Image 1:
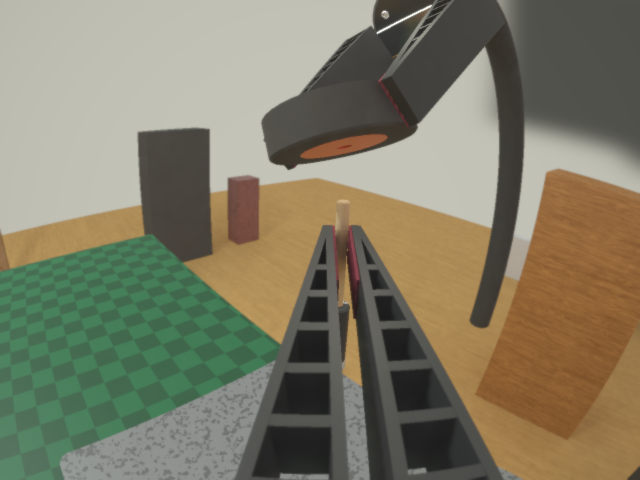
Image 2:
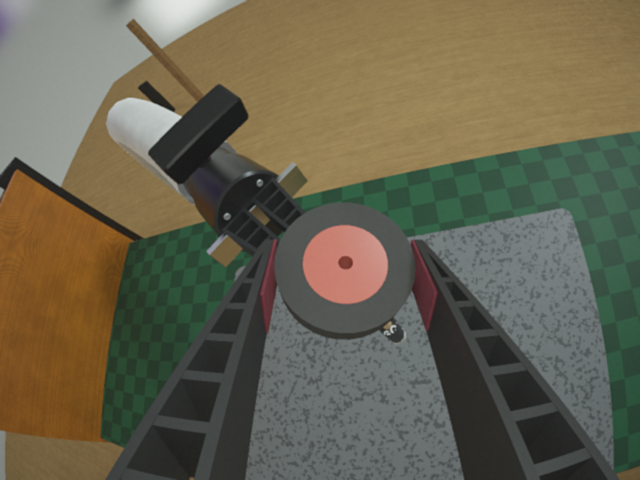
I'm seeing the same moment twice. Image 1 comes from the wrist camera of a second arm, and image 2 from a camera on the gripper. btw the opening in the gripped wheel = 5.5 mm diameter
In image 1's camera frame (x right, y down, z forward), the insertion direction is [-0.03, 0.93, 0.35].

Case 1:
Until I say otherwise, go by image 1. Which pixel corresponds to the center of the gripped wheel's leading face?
(344, 147)
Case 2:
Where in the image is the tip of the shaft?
(343, 201)
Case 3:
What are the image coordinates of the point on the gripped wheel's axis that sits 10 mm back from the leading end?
(337, 119)
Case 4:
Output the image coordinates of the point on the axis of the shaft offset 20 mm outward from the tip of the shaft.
(346, 148)
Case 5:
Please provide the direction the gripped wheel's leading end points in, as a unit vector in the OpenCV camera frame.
[0.22, 0.97, 0.09]
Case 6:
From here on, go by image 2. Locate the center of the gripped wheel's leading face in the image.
(343, 276)
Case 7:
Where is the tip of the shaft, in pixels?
(367, 303)
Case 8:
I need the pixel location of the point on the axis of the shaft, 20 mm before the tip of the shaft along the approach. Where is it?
(355, 290)
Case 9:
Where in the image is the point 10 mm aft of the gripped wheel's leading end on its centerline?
(345, 266)
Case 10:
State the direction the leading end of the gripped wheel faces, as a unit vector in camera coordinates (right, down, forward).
[0.01, 0.45, 0.89]
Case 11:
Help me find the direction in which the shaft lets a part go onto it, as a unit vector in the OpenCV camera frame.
[0.37, 0.43, 0.82]
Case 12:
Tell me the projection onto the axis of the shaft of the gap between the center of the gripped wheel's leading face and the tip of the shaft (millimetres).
21.1 mm
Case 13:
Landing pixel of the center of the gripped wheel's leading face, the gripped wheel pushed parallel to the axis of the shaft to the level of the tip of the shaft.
(358, 291)
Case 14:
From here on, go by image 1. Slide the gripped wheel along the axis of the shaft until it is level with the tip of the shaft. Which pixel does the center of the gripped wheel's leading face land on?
(341, 206)
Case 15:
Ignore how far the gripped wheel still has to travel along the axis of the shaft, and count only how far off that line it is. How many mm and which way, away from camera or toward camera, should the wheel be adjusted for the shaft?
7.5 mm away from the camera.
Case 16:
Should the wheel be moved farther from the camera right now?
Yes
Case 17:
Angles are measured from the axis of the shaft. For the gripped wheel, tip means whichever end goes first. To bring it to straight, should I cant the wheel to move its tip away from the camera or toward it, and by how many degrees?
Tip away from the camera, 14.8°
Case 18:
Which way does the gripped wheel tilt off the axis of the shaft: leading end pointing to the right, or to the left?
right
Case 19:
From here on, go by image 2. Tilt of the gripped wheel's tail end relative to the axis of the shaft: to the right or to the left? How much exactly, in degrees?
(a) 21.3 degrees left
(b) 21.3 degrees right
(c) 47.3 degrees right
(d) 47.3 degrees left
b
